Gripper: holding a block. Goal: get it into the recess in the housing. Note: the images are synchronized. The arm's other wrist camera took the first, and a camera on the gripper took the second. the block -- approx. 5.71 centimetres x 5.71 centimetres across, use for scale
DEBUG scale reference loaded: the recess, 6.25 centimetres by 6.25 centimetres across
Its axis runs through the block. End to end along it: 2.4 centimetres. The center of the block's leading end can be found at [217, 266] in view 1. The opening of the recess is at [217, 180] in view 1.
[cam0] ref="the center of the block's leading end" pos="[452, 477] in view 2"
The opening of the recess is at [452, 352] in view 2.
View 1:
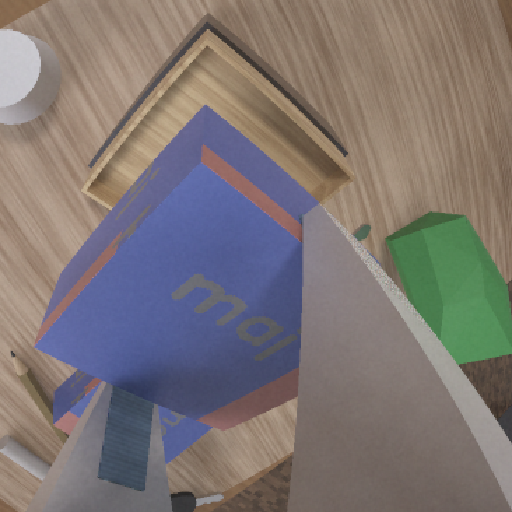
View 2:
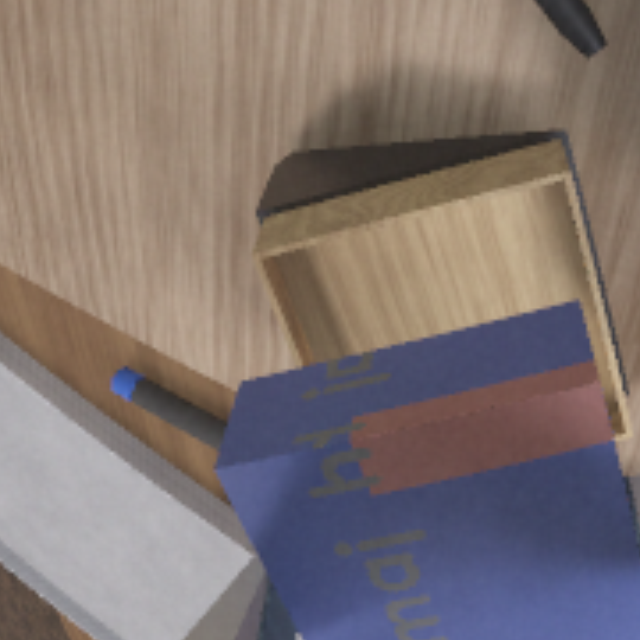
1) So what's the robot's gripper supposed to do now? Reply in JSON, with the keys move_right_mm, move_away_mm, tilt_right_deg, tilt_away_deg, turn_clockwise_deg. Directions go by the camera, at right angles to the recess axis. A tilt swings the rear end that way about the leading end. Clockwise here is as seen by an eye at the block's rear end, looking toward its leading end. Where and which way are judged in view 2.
{"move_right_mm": 0.3, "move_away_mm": -0.2, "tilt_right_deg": 0, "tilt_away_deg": 0, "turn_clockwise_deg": 0}
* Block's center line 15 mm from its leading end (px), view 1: [217, 313]
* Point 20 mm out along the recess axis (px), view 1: [217, 215]
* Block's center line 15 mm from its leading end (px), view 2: [454, 534]
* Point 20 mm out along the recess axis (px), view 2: [453, 406]
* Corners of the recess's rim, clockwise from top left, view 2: [260, 258], [565, 179], [626, 433], [356, 494]
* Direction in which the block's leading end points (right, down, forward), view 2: [0.00, -0.42, 0.91]
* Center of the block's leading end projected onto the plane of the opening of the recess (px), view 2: [451, 352]
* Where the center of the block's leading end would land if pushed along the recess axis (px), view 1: [217, 179]
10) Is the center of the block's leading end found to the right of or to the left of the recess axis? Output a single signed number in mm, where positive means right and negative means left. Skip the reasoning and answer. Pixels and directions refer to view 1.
0
